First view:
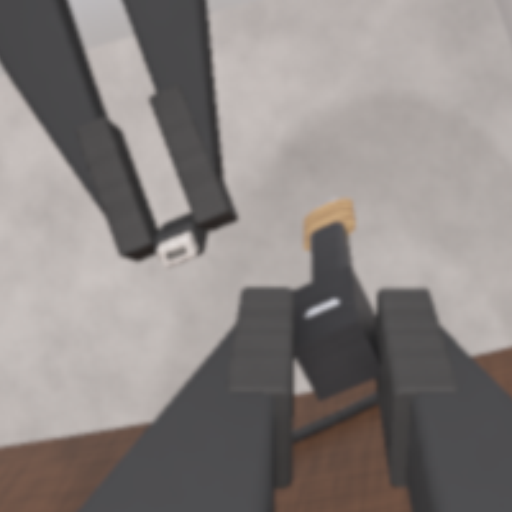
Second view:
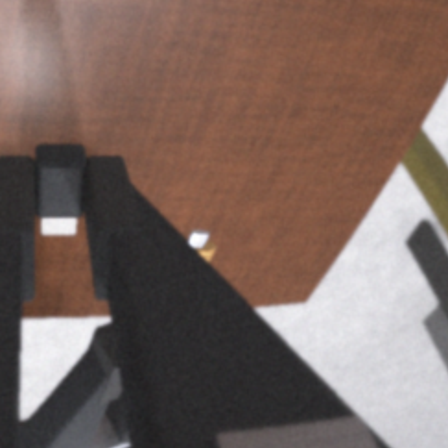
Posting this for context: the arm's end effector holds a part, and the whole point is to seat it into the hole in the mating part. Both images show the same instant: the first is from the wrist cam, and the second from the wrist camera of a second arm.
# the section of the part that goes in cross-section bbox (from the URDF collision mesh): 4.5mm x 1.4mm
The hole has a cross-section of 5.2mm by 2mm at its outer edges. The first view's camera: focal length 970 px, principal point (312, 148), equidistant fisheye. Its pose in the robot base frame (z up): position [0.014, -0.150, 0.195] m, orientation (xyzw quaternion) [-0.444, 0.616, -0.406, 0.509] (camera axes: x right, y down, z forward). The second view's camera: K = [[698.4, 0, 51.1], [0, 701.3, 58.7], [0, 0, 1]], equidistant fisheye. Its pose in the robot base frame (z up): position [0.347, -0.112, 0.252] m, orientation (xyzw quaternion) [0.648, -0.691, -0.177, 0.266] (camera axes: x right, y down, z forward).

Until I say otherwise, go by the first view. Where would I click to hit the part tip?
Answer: (327, 203)
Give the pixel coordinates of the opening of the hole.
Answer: (176, 253)
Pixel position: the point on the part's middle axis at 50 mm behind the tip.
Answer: (333, 298)
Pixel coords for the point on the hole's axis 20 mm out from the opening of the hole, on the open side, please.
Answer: (167, 276)
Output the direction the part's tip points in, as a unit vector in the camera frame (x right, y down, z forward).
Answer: [-0.01, -0.26, 0.97]
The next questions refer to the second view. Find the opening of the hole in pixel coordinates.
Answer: (58, 227)
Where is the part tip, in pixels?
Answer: (200, 232)
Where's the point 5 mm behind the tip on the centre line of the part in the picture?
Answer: (195, 244)
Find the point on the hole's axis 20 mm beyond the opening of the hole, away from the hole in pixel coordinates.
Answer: (56, 278)
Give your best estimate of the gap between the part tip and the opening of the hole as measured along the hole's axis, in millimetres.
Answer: 5.0 mm
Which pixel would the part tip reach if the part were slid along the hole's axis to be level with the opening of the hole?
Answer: (204, 219)
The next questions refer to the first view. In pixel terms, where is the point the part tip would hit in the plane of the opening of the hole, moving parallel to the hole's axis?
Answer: (325, 199)
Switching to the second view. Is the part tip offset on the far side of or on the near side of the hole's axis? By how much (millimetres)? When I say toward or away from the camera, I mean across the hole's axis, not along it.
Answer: far side, 8.7 mm
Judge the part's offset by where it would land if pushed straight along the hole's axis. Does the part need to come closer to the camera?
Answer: Yes.
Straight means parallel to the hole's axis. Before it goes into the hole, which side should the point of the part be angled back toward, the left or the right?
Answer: It should be angled back toward the left.
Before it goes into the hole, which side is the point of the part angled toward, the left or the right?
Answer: It's angled toward the right.
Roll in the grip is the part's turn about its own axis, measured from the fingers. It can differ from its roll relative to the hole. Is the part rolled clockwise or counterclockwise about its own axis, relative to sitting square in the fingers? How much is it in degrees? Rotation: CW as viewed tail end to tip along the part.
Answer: Unclear from this view: somewhere between 2 deg counterclockwise and 32 deg counterclockwise. A closer look or another angle would help.
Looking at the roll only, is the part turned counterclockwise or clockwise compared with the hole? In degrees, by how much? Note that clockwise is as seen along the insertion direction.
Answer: Can't tell exactly from this view: somewhere between 9 deg clockwise and 20 deg counterclockwise. A closer look or another angle would help.
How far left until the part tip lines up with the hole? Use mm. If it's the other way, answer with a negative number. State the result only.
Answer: 33.6
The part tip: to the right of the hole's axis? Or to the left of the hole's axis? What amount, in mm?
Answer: right, 33.6 mm
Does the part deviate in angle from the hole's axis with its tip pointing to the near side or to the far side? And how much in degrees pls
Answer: near side, 5 deg
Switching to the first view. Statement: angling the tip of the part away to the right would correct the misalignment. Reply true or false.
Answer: false
